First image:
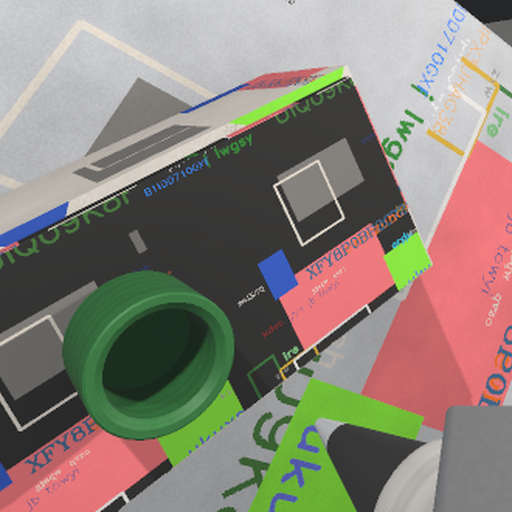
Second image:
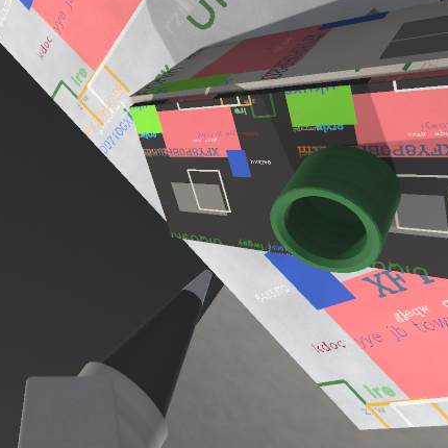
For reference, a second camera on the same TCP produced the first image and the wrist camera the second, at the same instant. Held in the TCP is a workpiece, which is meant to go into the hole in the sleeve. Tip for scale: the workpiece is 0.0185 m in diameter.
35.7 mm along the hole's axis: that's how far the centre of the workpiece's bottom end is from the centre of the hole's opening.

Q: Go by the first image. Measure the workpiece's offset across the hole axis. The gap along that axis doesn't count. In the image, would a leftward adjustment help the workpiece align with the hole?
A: Yes
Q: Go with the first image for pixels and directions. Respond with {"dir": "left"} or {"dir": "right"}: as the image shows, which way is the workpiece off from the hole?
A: {"dir": "right"}
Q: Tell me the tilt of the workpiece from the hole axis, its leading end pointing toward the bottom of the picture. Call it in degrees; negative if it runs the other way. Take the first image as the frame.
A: 1
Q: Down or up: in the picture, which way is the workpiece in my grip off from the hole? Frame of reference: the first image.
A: down
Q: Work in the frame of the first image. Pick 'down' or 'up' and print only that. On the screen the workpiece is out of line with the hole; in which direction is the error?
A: down
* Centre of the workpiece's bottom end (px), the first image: [320, 423]
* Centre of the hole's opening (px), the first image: [163, 365]
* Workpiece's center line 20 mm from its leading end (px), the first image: [374, 467]
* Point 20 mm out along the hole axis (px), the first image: [194, 397]
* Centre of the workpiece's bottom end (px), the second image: [208, 272]
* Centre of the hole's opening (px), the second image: [321, 231]
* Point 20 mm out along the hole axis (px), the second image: [296, 278]
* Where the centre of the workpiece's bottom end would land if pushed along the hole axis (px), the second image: [266, 194]
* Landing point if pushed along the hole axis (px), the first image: [246, 365]
